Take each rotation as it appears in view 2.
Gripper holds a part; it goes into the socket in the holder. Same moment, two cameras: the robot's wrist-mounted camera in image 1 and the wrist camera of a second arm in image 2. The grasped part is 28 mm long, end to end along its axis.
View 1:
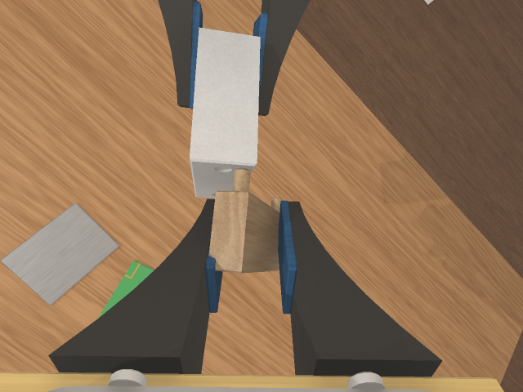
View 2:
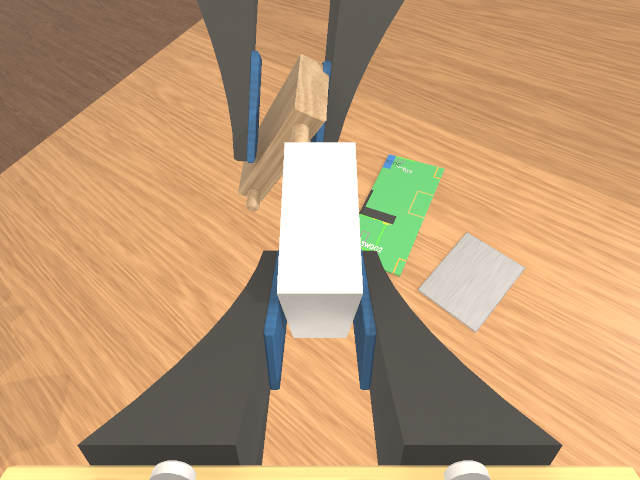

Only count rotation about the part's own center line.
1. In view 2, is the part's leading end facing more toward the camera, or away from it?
toward
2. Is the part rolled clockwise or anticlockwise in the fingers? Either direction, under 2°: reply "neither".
clockwise
